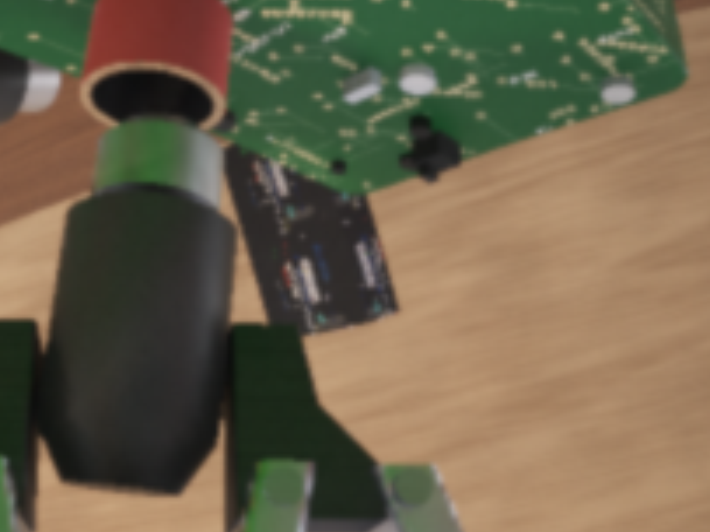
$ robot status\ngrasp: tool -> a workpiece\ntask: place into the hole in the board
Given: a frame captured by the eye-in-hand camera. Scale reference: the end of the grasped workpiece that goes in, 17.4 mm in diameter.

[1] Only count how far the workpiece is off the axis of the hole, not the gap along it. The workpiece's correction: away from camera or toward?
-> Away from the camera.

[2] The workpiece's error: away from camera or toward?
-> Toward the camera.

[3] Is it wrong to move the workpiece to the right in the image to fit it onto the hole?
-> Yes

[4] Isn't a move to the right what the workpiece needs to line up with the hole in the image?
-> No

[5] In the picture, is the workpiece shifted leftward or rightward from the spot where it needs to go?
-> It's shifted rightward.
